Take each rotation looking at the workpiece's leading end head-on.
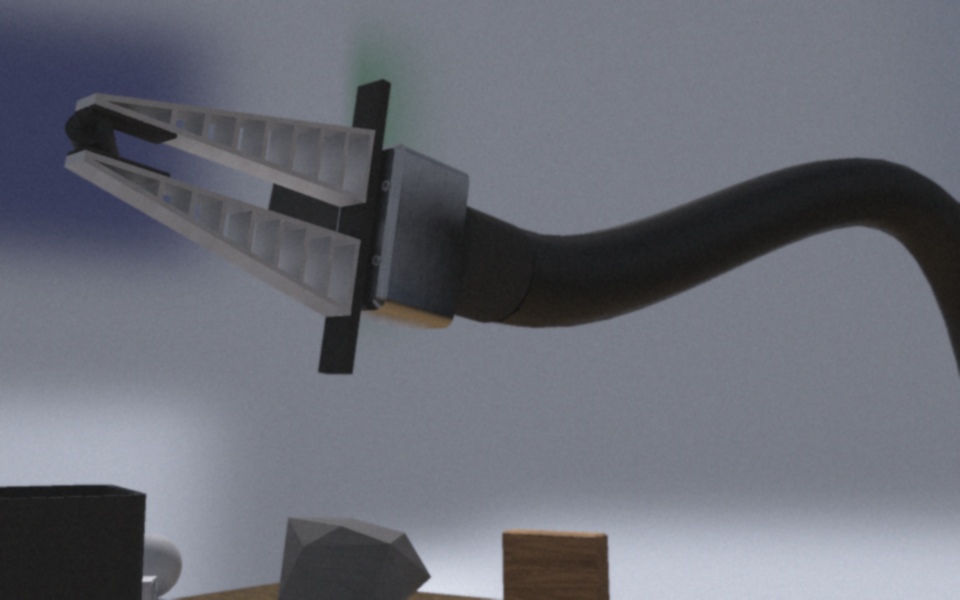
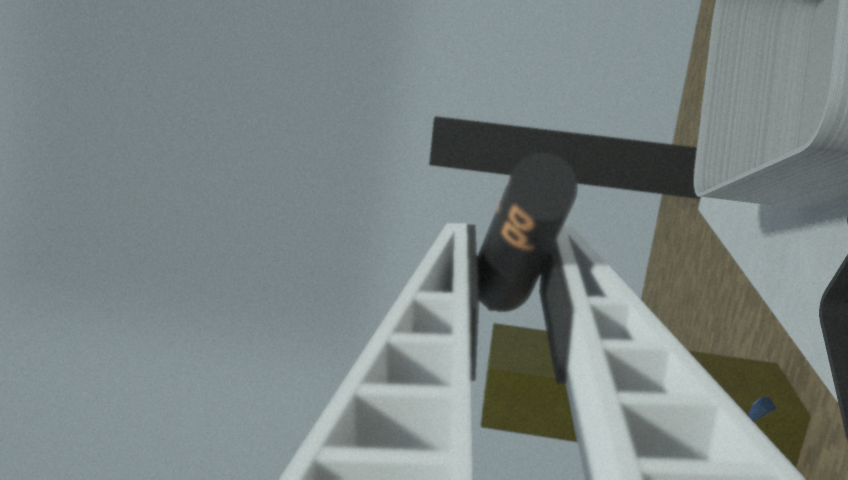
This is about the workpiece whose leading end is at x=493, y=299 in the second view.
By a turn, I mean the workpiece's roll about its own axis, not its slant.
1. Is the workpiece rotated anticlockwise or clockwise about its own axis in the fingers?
anticlockwise
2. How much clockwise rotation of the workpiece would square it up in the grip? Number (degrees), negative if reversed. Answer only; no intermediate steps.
16
